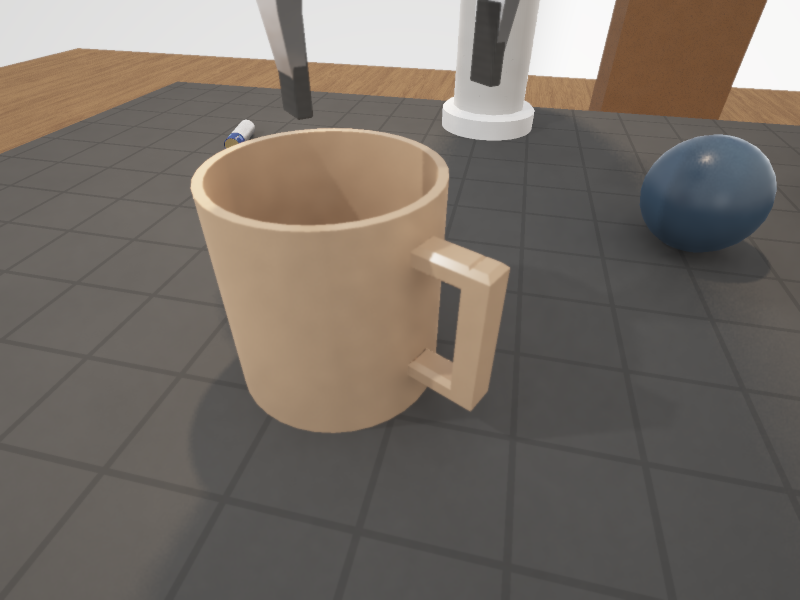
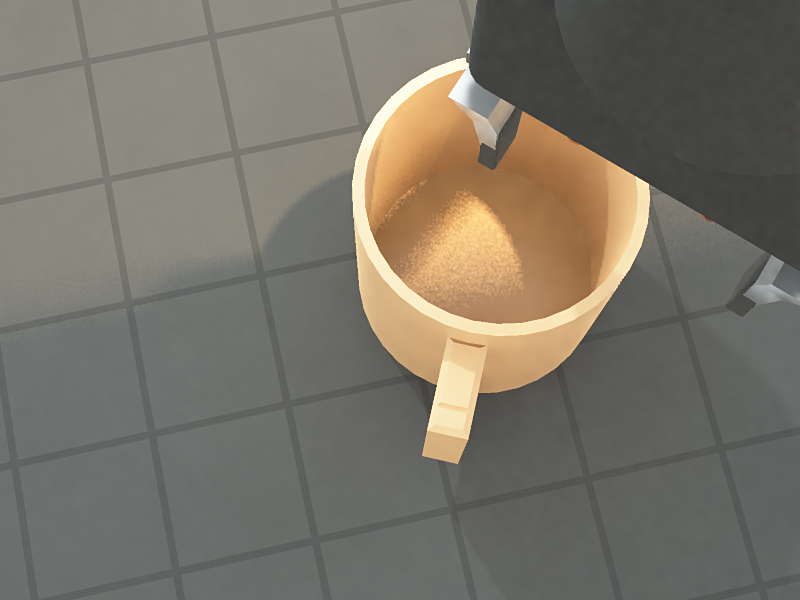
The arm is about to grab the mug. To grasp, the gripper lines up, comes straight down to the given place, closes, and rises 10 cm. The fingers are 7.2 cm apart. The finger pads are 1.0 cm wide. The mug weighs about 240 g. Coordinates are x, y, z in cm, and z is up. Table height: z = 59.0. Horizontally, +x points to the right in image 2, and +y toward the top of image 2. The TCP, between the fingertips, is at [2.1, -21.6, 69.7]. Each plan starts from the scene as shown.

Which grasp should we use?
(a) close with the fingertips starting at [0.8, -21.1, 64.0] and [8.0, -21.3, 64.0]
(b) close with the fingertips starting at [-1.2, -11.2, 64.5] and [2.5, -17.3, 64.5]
(a)
